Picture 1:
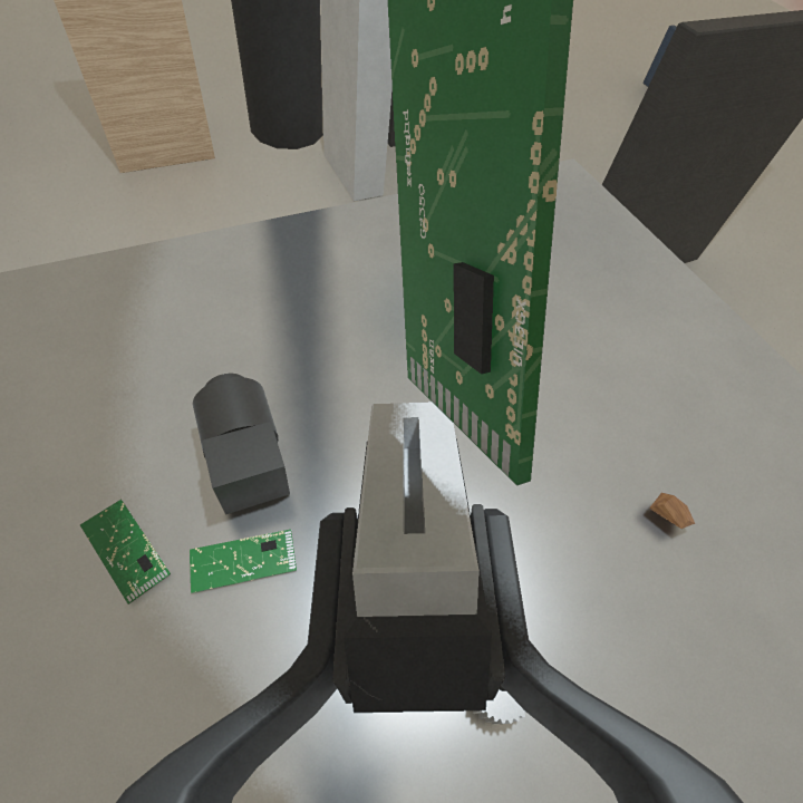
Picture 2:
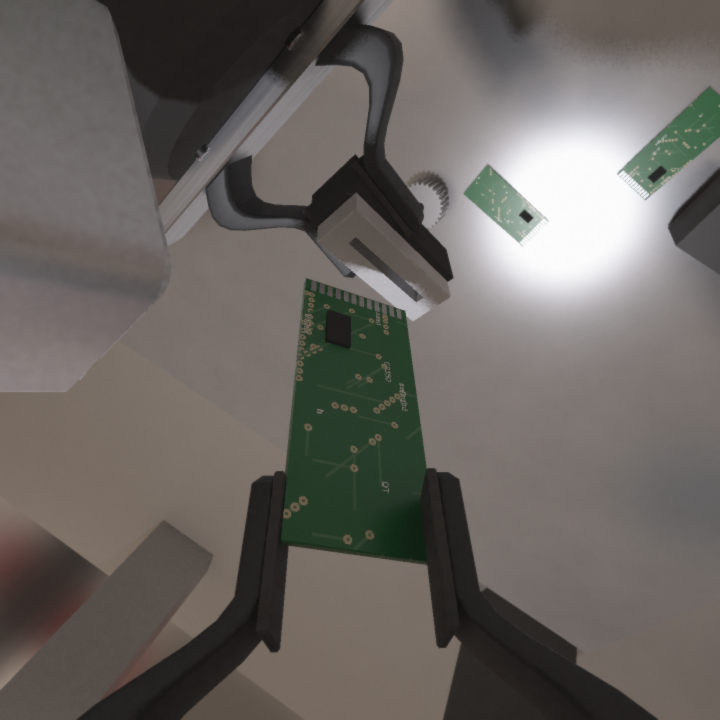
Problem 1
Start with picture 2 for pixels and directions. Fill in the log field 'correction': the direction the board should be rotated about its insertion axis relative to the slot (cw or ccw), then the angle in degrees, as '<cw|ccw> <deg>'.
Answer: cw 23

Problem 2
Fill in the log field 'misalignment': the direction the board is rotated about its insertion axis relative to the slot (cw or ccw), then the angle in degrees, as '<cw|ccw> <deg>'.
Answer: ccw 23

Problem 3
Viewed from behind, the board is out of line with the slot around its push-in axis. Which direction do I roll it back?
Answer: Clockwise

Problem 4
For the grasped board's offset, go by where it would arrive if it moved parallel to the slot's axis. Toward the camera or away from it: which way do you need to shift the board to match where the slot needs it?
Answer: Away

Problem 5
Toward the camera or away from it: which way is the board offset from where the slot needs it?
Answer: Toward

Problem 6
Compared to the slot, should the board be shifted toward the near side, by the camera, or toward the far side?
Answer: Toward the far side, 1.5 mm.

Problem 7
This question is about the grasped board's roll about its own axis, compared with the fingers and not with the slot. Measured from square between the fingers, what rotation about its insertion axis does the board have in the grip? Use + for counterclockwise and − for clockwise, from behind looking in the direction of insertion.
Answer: -24°

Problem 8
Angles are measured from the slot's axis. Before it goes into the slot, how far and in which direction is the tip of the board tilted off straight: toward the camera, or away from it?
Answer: 2° away from the camera

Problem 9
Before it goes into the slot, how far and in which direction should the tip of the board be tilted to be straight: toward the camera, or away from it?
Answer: 2° toward the camera

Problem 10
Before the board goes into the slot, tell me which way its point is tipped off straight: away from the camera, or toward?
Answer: Away

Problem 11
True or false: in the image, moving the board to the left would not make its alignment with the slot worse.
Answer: False
